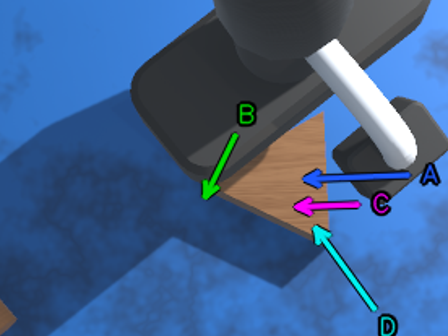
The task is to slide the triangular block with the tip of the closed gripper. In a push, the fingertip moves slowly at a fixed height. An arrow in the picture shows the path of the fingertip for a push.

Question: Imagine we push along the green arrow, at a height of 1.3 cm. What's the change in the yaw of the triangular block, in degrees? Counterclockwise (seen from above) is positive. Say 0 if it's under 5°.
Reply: 18
